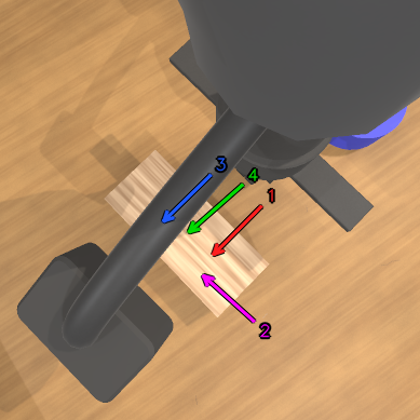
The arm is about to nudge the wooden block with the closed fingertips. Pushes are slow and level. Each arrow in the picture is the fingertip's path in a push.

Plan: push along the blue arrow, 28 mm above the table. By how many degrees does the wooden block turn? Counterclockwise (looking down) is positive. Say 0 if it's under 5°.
28
